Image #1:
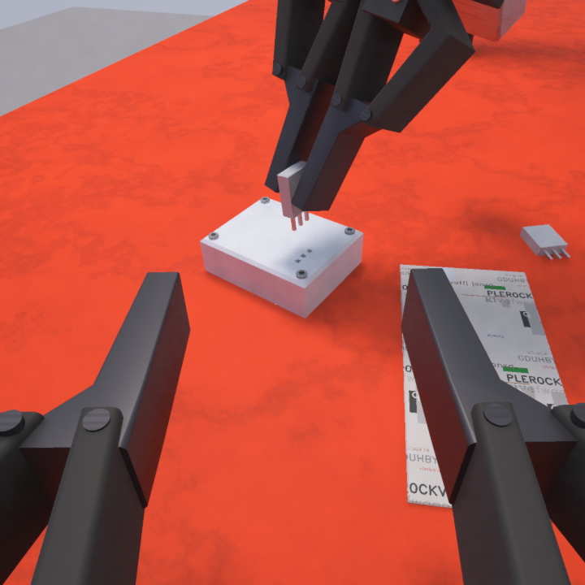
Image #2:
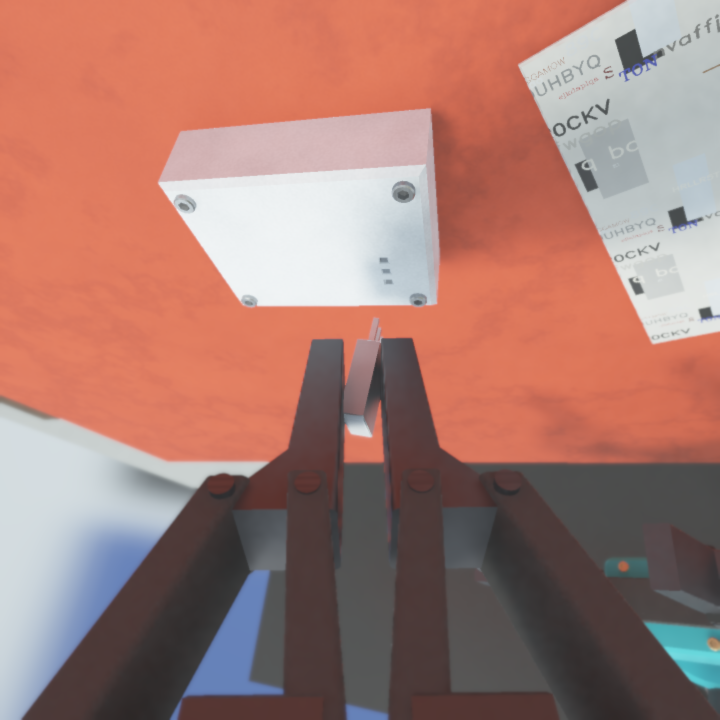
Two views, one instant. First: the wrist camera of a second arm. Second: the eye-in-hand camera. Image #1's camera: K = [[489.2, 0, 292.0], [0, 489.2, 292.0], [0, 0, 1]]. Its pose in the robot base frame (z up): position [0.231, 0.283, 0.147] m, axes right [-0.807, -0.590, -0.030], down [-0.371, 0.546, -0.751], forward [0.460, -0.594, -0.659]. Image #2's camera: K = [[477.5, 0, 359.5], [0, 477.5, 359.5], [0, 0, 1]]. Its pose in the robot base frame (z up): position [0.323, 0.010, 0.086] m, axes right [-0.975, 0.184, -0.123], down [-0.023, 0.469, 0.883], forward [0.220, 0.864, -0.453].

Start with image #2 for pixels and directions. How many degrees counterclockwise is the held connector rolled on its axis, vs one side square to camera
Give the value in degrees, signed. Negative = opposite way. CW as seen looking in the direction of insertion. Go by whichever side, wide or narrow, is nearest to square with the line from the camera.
+14

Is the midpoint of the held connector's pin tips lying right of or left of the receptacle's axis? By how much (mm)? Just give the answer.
left, 0.1 mm

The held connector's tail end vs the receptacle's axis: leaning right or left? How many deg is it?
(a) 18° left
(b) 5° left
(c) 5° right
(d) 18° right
b

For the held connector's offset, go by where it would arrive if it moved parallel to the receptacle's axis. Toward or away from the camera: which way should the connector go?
Toward the camera

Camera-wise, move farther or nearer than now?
Nearer

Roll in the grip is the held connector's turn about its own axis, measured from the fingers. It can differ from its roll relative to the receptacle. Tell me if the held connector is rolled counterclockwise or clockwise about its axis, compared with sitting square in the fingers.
counterclockwise

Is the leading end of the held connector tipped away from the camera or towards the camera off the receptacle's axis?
towards

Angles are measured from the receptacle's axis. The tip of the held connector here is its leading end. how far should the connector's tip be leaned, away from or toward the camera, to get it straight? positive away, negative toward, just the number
+2°
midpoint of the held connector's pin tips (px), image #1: (300, 224)
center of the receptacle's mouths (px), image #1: (303, 255)
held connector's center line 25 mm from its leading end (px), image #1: (294, 176)
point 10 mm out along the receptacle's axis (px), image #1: (303, 239)
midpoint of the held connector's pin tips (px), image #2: (378, 328)
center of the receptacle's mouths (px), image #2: (386, 271)
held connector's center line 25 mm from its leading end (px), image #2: (359, 411)
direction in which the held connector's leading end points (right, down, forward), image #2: [0.22, -0.88, 0.42]
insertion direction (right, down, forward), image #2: [0.12, -0.88, 0.45]
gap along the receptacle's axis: 19.0 mm
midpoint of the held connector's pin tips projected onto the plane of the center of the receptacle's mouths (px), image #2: (385, 274)
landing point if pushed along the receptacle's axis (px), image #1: (301, 256)
